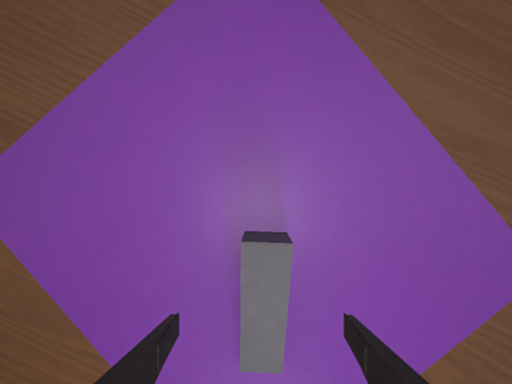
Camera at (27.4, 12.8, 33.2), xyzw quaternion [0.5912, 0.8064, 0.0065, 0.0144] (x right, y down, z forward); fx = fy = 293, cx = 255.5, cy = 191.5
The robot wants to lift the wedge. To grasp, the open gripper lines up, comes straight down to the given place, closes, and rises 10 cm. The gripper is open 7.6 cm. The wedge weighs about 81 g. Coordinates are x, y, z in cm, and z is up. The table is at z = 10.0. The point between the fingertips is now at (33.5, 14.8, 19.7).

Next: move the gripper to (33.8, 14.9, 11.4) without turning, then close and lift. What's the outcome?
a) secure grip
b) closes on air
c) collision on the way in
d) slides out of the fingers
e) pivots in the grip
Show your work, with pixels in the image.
Open fingertips: (211, 274) and (313, 274)
Their height above the table: 1.4 cm
Way in: clear.
The fingers overlap it by 2.2 cm from their tips.
Width at the pads: 3.3 cm
Once gripped, the pads press on it head-on.
Weight: about 81 g
Center of mass: (264, 287), 1.0 cm horizontally from the middle of where it's gripped
The pads can hold that.
Answer: a

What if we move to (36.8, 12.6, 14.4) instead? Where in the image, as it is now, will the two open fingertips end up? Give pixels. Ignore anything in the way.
(155, 321) and (272, 321)

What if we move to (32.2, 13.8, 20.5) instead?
(162, 297) and (335, 297)

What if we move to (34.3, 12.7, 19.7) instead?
(133, 325) and (296, 326)
